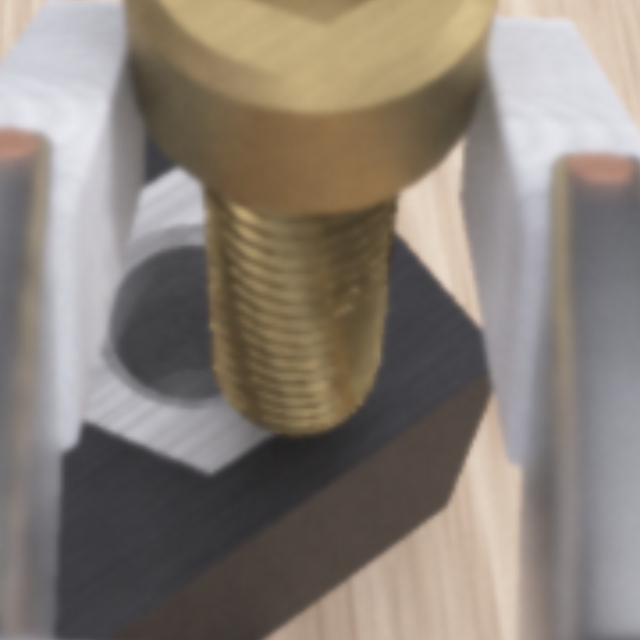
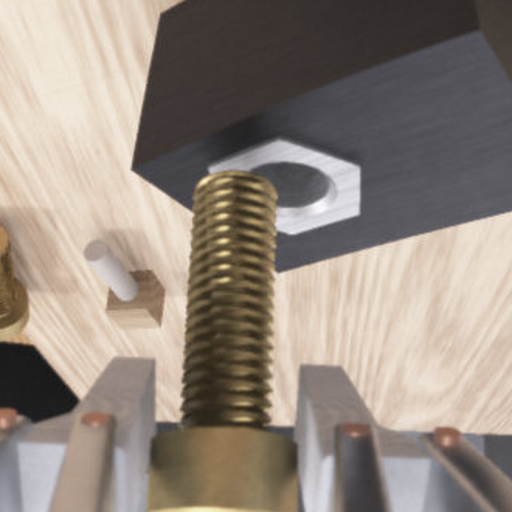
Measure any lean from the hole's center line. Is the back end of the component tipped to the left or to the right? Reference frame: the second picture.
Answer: right

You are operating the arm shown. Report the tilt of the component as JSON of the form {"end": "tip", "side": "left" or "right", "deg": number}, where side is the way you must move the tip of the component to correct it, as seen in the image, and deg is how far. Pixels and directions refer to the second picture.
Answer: {"end": "tip", "side": "right", "deg": 2}

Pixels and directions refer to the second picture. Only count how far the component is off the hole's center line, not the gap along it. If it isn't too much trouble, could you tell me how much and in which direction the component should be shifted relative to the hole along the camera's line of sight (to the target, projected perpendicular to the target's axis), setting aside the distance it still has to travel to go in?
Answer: 9.2 mm away from the camera

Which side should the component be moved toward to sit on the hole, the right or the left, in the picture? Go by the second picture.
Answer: right

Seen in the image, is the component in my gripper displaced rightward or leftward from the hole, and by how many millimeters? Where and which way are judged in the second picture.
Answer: Leftward, 12.5 mm

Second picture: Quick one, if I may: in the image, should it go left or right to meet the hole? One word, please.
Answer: right

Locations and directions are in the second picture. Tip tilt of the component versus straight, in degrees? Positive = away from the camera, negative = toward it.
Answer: -2°
